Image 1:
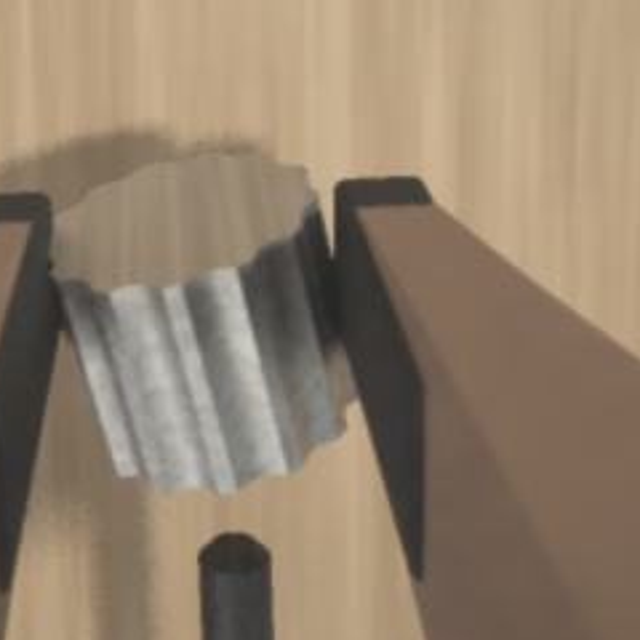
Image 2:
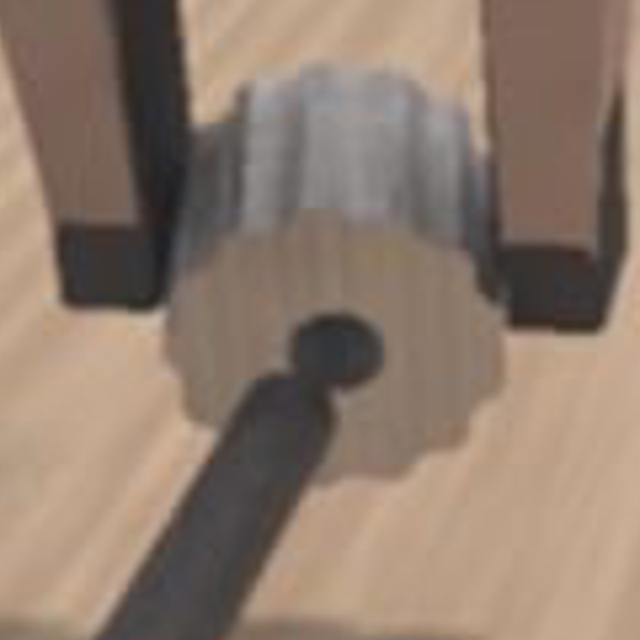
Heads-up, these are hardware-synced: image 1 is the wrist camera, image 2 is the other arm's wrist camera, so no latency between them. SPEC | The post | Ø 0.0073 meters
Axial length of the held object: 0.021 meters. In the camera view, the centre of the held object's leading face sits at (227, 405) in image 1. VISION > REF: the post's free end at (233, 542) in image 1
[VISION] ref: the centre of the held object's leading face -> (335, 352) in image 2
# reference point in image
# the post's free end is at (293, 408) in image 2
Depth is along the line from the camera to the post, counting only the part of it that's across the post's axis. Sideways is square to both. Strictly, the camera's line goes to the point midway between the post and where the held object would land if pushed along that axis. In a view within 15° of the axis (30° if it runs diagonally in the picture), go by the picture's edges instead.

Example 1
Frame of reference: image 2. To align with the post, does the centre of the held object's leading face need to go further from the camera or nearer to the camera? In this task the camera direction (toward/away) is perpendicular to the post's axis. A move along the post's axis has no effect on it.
Nearer

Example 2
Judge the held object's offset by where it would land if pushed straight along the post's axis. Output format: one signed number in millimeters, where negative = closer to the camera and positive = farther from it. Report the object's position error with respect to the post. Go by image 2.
1.3

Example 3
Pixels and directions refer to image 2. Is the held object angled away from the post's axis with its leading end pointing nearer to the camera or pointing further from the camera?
Further

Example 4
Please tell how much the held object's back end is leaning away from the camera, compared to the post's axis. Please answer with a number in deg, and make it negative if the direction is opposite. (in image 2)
-6

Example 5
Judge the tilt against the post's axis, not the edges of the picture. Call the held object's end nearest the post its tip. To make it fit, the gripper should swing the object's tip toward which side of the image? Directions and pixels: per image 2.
Left
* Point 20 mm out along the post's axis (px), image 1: (226, 346)
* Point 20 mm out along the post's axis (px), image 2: (355, 301)
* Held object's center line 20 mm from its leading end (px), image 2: (340, 206)
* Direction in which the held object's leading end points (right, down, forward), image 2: [0.02, 0.59, -0.81]
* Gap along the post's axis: 13.5 mm
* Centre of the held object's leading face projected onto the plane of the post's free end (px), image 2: (293, 427)
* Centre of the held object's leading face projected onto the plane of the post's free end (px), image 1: (232, 534)
